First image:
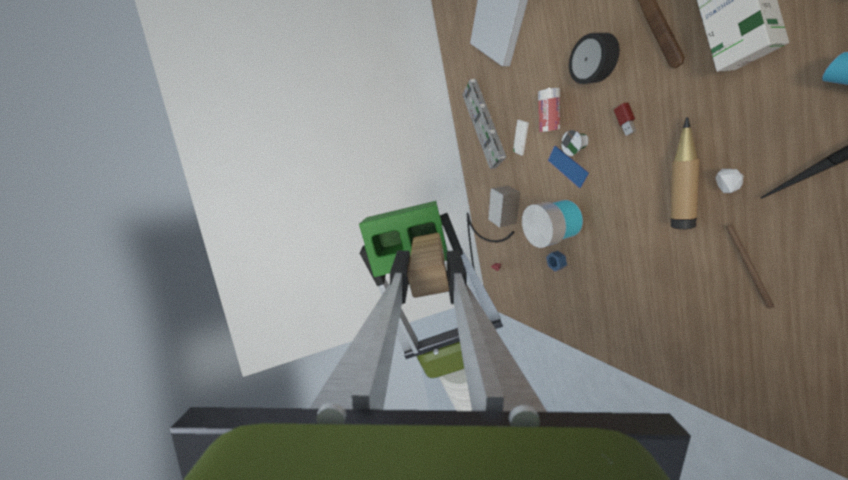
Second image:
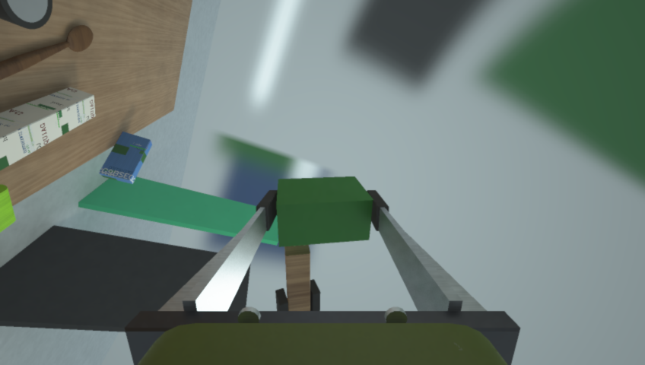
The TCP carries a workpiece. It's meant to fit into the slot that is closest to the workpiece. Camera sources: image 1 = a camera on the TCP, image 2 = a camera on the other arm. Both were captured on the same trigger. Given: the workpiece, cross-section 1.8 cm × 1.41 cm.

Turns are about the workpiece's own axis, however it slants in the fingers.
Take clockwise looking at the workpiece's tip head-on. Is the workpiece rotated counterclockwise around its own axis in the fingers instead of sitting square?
No
